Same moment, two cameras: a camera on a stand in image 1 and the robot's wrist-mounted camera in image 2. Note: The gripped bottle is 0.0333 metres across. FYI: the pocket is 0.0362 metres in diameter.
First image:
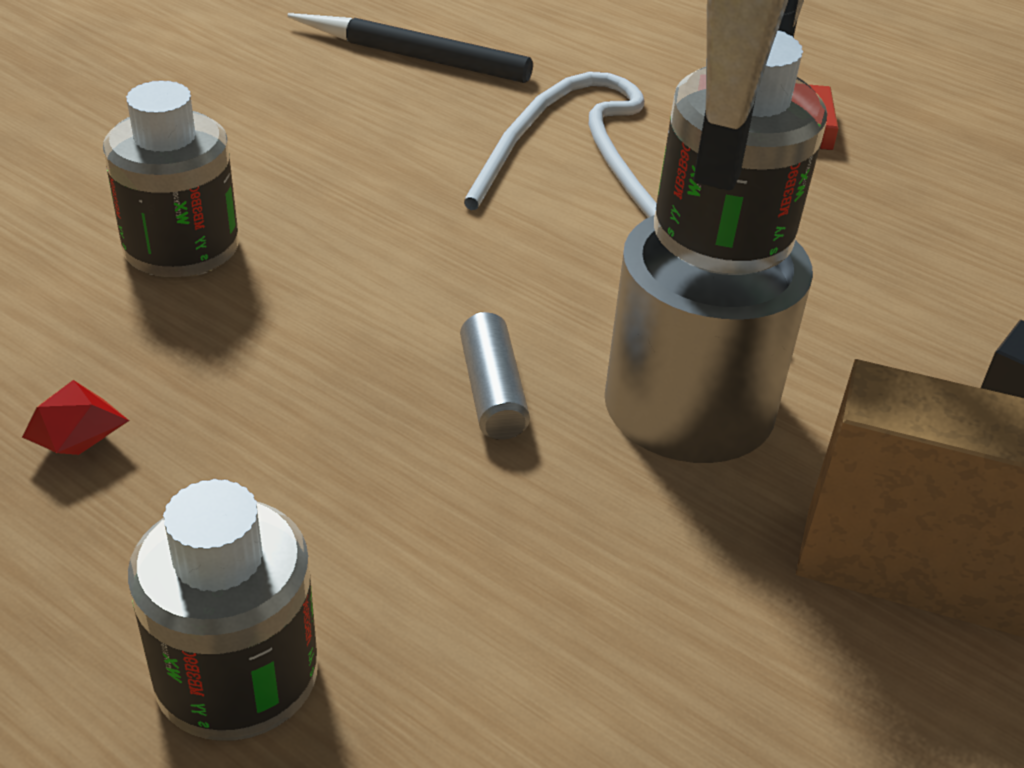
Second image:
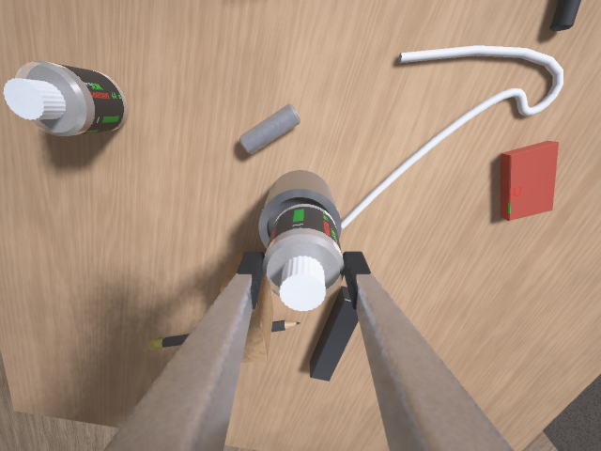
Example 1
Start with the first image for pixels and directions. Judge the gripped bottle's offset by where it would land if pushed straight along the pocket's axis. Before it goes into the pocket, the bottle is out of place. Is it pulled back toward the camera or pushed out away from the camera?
Pushed out
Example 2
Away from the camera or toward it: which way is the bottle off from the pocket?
away
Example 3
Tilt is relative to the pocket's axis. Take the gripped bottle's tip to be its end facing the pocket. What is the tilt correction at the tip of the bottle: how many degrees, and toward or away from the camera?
2° toward the camera
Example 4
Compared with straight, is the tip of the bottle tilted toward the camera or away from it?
The tip is tilted 2° away from the camera.
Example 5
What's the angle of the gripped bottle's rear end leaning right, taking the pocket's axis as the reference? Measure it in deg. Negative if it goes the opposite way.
1
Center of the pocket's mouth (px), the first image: (717, 259)
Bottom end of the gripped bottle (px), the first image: (722, 236)
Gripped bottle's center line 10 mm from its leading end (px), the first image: (729, 201)
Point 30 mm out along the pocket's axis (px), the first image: (739, 150)
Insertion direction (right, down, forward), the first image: [-0.05, 0.75, 0.66]
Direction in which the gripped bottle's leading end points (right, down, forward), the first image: [-0.06, 0.72, 0.69]
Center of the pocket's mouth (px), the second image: (300, 229)
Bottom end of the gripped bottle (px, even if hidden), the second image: (304, 232)
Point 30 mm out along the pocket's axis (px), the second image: (300, 256)
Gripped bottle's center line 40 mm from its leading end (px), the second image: (302, 277)
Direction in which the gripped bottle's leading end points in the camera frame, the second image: [0.03, -0.41, 0.91]
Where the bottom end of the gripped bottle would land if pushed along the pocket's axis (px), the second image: (304, 228)
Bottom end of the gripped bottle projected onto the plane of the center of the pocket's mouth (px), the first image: (719, 253)
